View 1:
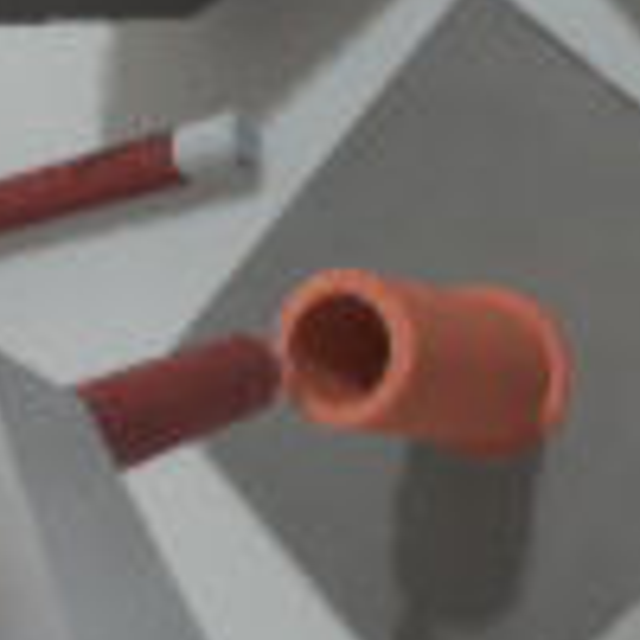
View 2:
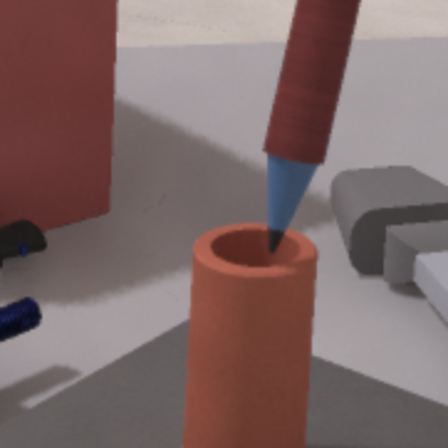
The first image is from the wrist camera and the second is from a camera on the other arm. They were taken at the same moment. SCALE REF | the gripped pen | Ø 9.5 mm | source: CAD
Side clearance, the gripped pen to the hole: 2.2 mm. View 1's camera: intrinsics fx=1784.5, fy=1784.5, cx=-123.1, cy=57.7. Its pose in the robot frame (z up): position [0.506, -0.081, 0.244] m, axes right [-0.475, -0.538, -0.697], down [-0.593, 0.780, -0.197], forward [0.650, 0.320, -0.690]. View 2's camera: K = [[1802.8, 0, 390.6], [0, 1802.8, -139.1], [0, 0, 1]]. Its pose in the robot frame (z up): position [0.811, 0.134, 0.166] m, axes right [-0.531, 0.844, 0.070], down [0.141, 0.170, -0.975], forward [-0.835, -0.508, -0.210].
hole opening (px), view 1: [338, 348]
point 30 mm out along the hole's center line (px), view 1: [196, 325]
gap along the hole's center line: 2 mm
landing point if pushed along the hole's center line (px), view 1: [292, 360]
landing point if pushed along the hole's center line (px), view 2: [270, 265]
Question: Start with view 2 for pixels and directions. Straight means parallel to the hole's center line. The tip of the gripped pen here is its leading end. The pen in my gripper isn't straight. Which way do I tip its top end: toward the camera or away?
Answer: Toward the camera.
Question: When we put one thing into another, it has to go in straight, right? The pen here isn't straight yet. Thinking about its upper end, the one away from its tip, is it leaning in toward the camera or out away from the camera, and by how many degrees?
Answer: Out away from the camera, 14.1 degrees.
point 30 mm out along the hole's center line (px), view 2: [266, 61]
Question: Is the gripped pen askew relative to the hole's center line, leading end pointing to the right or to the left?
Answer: left
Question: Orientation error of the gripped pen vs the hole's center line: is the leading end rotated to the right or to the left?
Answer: left
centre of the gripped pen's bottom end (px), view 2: [271, 252]
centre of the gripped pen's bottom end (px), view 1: [282, 359]
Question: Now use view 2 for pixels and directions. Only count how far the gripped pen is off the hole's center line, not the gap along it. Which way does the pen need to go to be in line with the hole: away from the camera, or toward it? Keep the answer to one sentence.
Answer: It needs to go away from the camera.
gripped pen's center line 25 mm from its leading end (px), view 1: [207, 387]
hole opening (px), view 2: [255, 247]
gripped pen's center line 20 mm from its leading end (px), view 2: [301, 122]
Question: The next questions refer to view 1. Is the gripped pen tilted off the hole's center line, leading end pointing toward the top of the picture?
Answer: yes
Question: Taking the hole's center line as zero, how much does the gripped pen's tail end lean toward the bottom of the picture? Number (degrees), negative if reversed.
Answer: 9.8
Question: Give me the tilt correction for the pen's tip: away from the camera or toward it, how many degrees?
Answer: Toward the camera, 13.9°
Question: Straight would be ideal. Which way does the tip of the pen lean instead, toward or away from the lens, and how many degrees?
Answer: Away from the lens, 13.9°
